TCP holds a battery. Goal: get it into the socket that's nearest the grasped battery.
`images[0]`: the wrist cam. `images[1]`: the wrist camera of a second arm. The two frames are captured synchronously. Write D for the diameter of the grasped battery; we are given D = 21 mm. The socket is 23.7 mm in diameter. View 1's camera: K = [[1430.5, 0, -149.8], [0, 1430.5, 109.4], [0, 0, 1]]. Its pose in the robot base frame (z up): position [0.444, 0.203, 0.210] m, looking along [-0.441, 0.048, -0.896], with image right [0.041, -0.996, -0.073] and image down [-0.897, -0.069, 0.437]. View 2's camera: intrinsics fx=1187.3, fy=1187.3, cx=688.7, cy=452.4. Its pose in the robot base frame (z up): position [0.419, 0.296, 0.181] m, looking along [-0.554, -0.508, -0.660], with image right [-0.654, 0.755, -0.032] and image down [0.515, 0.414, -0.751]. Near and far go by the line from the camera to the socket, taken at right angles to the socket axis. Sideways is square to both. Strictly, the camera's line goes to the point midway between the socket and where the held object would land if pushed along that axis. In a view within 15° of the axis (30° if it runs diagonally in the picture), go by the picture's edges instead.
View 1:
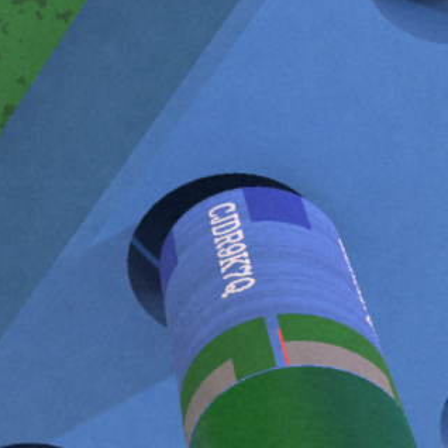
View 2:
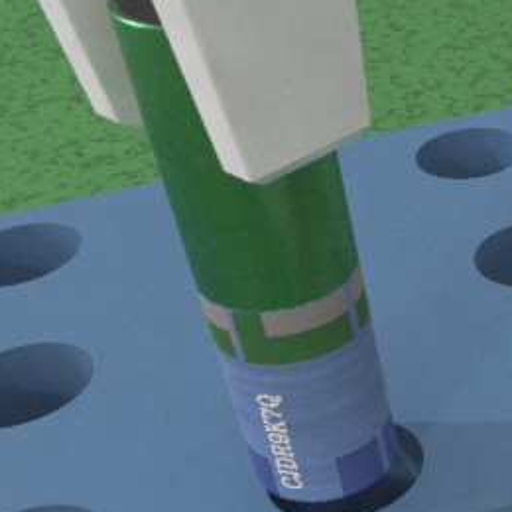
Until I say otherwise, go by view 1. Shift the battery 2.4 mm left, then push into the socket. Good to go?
Not yet. Swing the battery's tail end 2° right, pivoting on its tip. Then make that move, and slide it straight in.
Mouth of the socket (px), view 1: (227, 260)
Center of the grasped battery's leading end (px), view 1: (250, 262)
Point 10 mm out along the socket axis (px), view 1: (242, 307)
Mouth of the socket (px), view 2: (345, 468)
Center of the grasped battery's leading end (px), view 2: (327, 455)
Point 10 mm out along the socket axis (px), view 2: (330, 417)
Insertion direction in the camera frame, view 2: [0.03, 0.75, 0.66]
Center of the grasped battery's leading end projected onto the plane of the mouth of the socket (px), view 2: (330, 466)
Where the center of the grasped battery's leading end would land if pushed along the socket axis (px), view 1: (246, 252)
